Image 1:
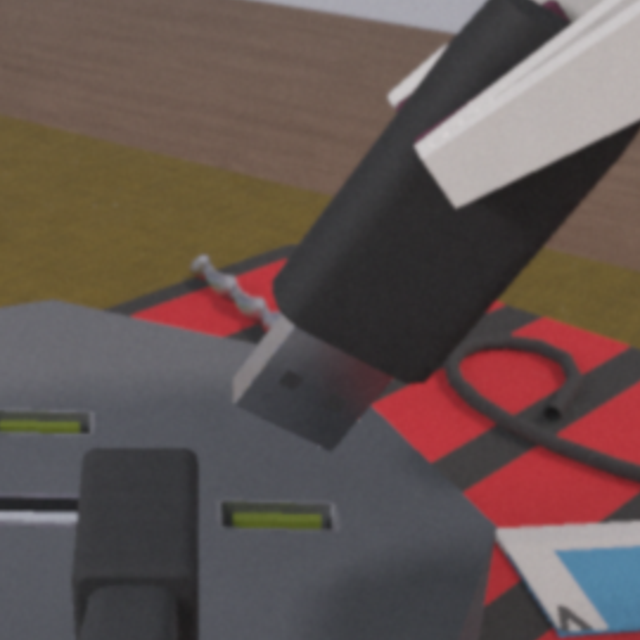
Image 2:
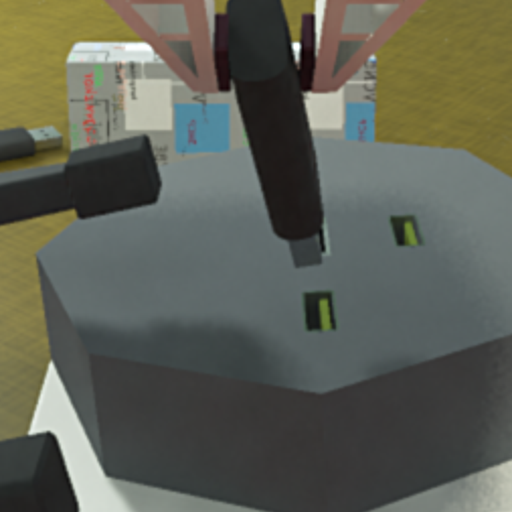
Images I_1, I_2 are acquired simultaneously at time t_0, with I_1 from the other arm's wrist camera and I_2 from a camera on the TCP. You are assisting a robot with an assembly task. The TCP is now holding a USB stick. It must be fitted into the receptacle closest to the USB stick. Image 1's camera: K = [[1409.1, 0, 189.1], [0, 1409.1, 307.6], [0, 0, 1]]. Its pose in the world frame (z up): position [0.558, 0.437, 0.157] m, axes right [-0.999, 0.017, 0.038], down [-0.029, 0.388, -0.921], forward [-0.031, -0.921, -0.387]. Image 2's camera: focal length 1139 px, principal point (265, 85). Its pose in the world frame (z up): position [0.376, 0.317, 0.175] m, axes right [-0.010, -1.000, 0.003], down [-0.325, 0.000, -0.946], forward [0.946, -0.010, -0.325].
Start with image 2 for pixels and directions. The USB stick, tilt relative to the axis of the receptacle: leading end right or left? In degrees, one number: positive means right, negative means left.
+6

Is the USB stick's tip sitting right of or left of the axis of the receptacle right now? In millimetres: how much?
1.6 mm left

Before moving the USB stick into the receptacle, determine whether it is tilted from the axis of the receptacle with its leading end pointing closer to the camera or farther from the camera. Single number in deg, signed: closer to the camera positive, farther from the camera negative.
-29

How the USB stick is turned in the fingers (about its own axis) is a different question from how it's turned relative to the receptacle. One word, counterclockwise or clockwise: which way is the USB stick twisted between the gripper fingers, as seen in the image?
counterclockwise
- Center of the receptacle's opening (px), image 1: (278, 516)
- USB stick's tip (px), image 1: (281, 416)
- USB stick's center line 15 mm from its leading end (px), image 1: (365, 312)
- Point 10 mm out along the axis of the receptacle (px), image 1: (284, 437)
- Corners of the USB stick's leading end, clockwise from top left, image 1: (231, 378), (328, 427), (331, 454), (231, 405)
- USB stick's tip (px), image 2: (305, 236)
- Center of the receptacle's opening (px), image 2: (319, 310)
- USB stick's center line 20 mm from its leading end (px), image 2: (287, 160)
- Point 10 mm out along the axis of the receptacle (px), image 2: (316, 256)
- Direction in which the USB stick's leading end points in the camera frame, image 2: [0.16, 0.66, 0.73]
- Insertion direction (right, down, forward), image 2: [0.07, 0.94, 0.33]
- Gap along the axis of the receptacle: 13.5 mm
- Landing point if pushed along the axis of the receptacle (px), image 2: (309, 309)
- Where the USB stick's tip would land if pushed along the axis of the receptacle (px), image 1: (272, 524)
